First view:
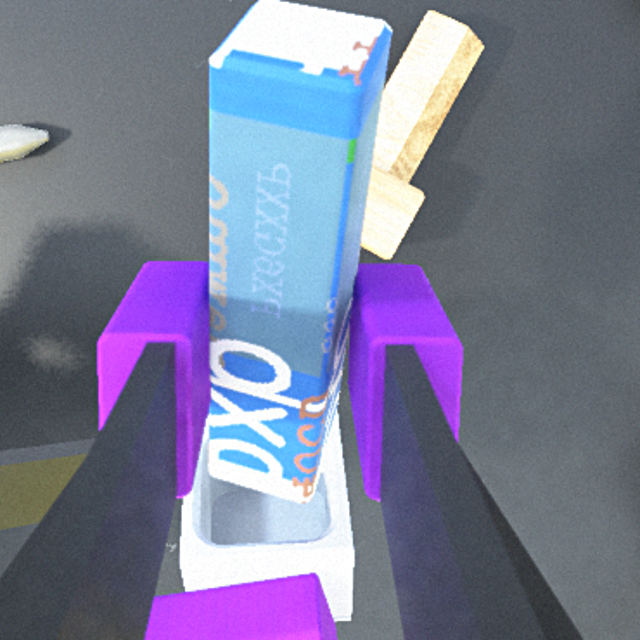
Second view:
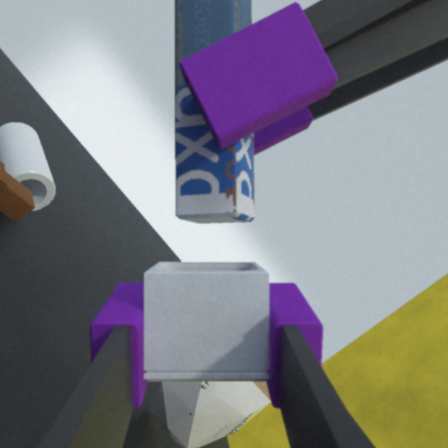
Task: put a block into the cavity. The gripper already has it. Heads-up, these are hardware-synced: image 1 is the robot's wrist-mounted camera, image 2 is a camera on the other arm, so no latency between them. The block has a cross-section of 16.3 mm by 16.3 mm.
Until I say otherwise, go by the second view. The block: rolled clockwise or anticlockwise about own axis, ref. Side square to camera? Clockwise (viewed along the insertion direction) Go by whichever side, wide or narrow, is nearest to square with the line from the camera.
Clockwise
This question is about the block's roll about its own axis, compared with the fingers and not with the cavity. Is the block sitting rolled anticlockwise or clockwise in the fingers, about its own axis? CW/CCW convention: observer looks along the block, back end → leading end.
Clockwise
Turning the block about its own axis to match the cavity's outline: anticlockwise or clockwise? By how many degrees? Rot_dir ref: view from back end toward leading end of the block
Anticlockwise, 20°
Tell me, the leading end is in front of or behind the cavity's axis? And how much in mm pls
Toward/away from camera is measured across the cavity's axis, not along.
Behind, 1.9 mm
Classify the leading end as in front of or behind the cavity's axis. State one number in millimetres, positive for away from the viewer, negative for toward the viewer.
+1.9
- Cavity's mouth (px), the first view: (264, 477)
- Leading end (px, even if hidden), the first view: (273, 448)
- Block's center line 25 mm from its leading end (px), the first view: (281, 339)
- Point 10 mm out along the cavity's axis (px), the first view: (261, 441)
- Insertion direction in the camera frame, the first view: [0.02, 0.80, 0.60]
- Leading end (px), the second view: (216, 220)
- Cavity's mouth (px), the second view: (207, 266)
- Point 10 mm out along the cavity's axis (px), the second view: (207, 225)
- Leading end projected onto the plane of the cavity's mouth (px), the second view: (216, 265)
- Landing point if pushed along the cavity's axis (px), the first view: (276, 489)
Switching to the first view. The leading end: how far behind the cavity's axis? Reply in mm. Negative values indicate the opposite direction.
-2.4
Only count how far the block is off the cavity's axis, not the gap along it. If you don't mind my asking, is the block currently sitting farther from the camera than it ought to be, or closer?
closer
